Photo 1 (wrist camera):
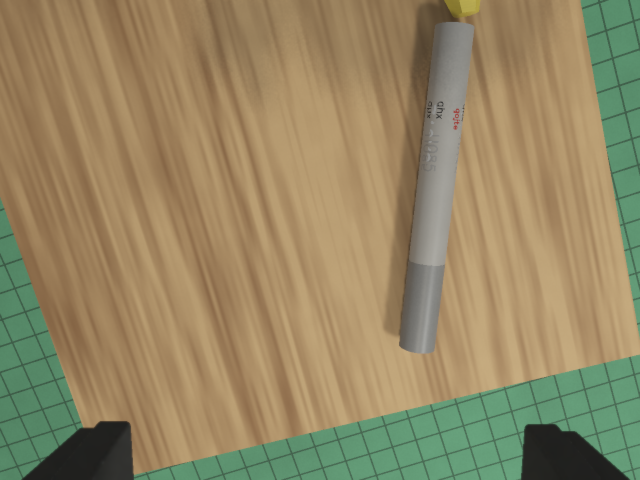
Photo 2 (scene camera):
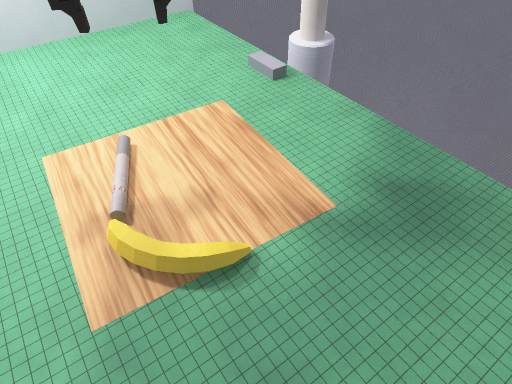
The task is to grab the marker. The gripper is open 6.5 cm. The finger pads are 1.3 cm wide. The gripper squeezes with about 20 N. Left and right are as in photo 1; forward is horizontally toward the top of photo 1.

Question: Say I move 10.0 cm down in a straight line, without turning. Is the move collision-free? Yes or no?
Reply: Yes
